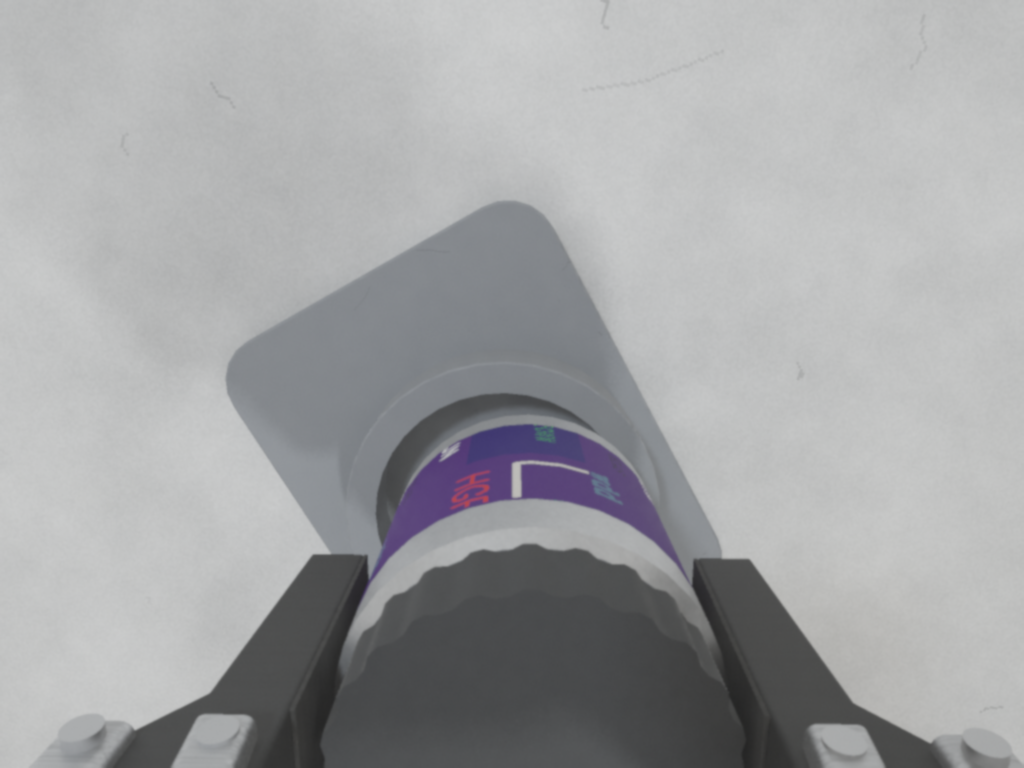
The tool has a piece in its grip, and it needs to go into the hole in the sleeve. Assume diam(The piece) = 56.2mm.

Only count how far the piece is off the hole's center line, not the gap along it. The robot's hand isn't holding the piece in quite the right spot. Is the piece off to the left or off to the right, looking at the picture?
It's off to the right.

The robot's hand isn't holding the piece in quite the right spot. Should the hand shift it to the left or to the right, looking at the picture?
It should shift it to the left.
